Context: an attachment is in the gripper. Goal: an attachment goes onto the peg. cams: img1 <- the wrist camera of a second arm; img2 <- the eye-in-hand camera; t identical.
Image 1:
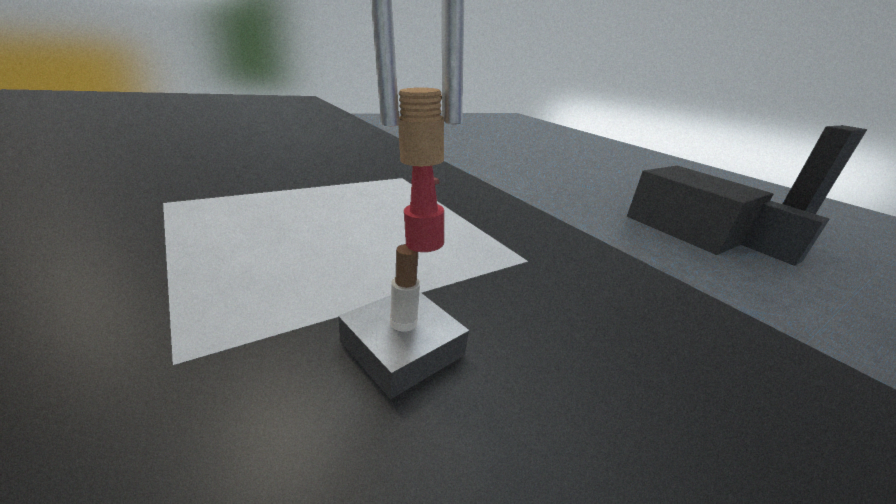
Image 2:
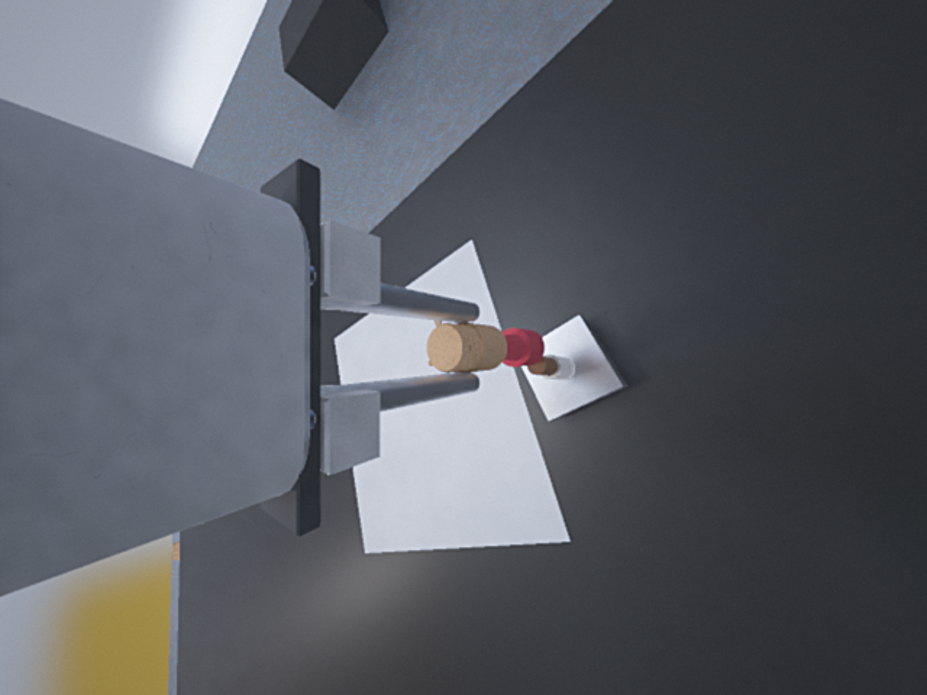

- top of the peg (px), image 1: (407, 249)
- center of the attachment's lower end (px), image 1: (425, 243)
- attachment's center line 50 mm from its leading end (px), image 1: (422, 166)
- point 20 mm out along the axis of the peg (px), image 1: (409, 219)
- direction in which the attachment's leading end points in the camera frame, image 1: [0.00, 0.87, 0.50]
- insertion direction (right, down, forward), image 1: [-0.10, 0.87, 0.48]
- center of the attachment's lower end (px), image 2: (528, 347)
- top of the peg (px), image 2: (535, 365)
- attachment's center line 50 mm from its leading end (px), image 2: (490, 347)
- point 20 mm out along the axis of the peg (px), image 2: (523, 363)
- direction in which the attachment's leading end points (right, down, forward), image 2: [0.59, 0.00, 0.81]
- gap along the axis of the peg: 1.3 mm
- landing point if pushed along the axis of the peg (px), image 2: (528, 347)
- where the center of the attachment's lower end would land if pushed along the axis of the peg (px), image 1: (424, 244)
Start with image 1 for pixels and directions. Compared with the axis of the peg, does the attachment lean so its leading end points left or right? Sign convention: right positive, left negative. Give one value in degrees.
+6
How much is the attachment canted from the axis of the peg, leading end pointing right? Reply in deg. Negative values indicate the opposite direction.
+6
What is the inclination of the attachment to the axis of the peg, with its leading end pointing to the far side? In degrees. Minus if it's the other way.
+1
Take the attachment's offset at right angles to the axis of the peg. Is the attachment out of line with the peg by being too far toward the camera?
No
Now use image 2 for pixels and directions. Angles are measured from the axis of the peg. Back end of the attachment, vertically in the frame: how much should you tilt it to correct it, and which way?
6°, up
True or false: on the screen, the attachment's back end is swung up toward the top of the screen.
False
